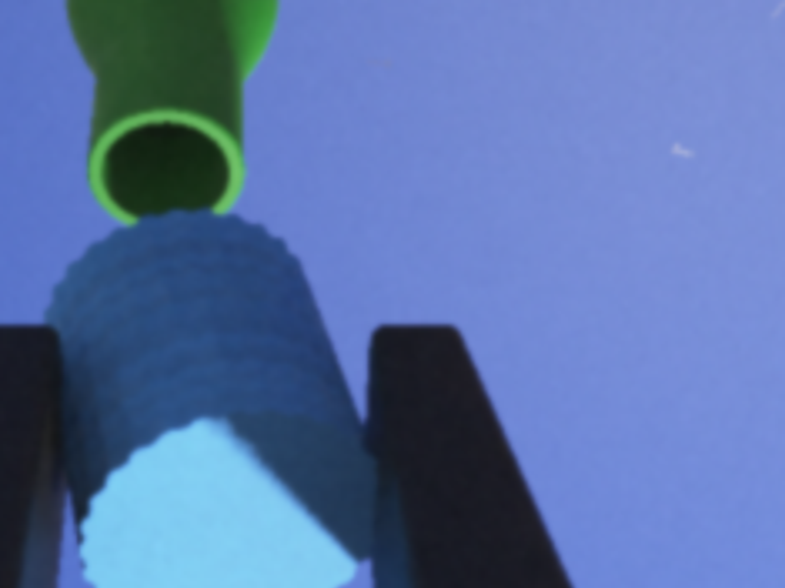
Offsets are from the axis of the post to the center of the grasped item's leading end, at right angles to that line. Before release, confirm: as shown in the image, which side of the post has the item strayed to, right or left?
Right
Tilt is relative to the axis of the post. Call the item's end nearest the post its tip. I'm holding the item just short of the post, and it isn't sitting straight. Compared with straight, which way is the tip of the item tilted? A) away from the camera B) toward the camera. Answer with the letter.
A
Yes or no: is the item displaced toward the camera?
Yes
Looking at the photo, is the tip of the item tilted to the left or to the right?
To the left.
